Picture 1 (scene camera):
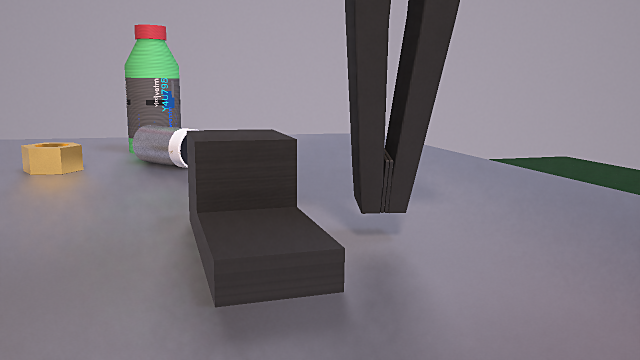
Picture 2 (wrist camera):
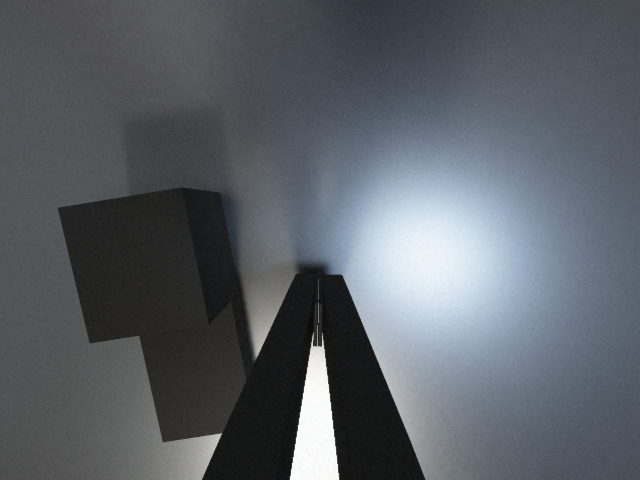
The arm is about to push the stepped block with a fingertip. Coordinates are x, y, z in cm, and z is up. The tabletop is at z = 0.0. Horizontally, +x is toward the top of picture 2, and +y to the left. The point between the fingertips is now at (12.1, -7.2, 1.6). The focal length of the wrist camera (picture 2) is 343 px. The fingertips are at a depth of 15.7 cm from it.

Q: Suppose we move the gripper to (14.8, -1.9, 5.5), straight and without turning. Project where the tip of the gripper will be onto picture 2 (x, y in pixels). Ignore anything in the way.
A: (158, 243)

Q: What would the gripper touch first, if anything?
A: The stepped block
